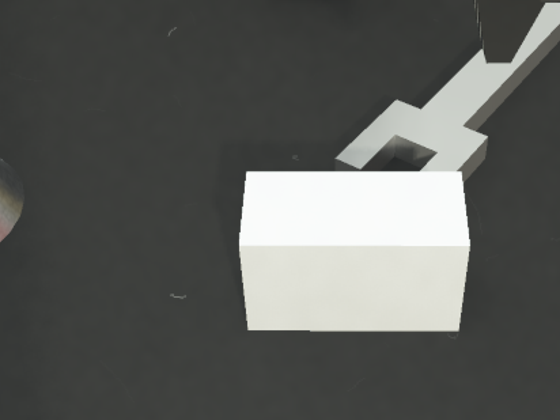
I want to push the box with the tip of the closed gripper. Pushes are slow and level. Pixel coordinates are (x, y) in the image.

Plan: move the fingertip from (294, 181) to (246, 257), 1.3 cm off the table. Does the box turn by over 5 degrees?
Yes.
